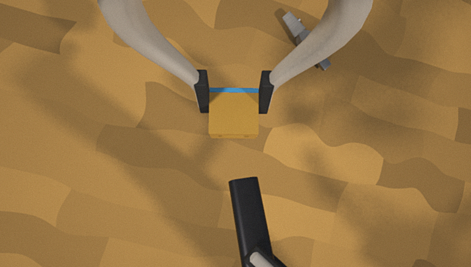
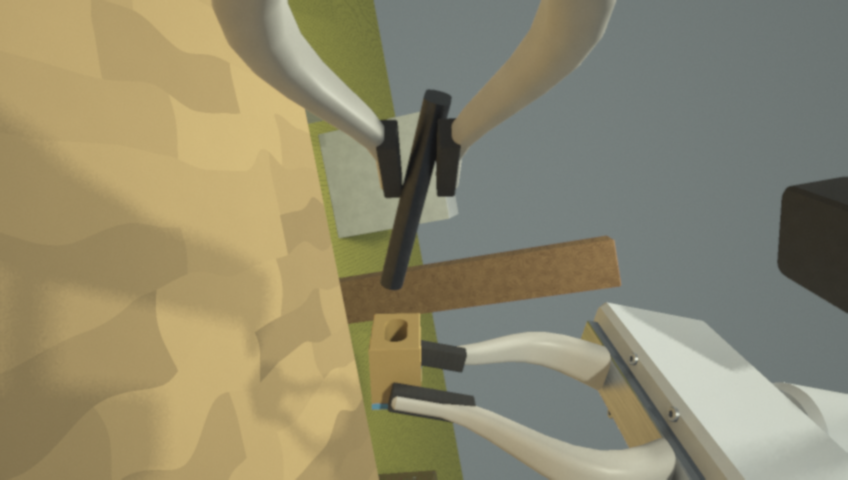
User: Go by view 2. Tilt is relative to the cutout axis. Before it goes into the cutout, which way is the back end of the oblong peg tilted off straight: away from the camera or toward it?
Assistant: The back end is tilted 11° toward the camera.

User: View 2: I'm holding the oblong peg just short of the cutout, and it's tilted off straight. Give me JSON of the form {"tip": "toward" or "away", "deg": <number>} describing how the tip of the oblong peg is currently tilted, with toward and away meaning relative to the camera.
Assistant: {"tip": "away", "deg": 11}

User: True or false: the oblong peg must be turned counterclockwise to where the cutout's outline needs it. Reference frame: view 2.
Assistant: True

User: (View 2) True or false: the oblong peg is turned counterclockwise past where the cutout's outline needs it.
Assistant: False

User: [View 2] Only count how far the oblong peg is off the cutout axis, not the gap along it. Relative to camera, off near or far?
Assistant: Near

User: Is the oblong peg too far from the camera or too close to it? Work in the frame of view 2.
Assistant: Too close to the camera, by 5.3 mm.

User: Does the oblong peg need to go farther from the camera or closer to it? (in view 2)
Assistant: Farther from the camera, by 5.3 mm.

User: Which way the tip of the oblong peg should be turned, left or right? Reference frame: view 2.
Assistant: It should be turned to the right.

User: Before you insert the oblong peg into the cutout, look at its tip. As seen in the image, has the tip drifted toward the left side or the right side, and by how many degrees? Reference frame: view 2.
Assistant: The left side, 14 degrees

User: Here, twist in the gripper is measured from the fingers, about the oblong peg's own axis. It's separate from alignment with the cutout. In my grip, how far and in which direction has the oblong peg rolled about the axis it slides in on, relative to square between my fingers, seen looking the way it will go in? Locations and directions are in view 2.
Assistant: 6° clockwise

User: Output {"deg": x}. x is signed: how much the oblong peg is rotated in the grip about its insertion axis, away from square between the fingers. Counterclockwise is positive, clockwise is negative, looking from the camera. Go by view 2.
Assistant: {"deg": -6}

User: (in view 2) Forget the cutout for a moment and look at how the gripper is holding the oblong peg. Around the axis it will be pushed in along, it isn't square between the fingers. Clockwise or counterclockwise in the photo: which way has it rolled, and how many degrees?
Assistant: clockwise, 6 degrees
